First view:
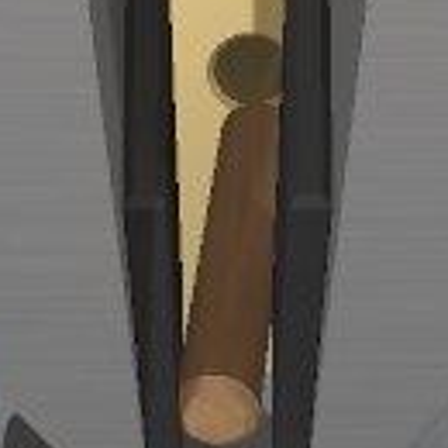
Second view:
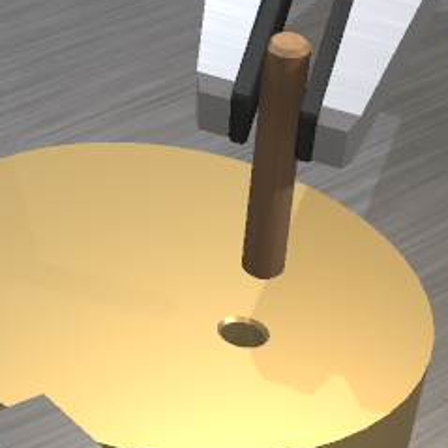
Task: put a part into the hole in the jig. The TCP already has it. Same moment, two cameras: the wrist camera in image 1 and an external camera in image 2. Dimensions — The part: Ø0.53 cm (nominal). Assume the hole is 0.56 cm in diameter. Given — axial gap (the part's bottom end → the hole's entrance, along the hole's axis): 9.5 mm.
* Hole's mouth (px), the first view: x=251, y=73
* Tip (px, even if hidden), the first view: x=259, y=129
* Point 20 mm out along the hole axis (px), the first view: x=242, y=206
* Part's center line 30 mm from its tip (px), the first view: x=219, y=387
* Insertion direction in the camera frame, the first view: [0.04, -0.57, 0.82]
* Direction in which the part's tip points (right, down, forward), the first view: [0.09, -0.63, 0.77]
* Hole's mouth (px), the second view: x=243, y=331
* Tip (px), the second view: x=262, y=269
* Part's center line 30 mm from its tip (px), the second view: x=286, y=62
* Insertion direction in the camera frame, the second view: [-0.09, 0.86, 0.50]
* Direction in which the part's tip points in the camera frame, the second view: [-0.02, 0.84, 0.54]
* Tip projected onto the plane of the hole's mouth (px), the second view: x=250, y=332
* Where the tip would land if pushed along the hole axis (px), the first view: x=262, y=69

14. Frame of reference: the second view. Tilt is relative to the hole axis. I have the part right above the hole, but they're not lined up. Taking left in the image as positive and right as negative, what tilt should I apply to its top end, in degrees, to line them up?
-3.5°

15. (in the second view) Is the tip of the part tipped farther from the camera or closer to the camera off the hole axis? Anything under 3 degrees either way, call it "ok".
Farther

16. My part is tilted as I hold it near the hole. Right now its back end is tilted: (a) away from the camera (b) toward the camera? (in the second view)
b

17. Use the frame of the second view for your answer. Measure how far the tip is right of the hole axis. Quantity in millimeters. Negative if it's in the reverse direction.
0.9

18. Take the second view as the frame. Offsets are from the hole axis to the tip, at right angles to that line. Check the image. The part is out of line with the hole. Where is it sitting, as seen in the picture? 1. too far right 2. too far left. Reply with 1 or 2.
1

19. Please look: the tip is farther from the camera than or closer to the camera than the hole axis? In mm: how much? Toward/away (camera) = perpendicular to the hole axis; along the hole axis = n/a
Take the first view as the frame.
Closer, 0.4 mm
